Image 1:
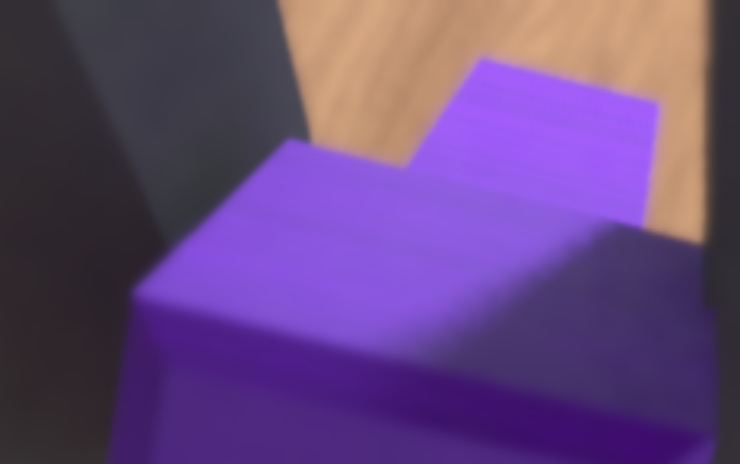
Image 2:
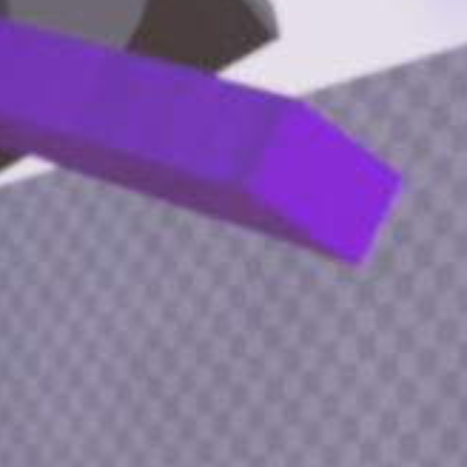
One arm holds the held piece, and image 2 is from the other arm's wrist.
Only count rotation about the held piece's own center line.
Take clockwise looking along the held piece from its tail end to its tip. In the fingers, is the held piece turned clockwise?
Yes

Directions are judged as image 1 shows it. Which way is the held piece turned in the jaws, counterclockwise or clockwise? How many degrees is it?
Clockwise, 13°
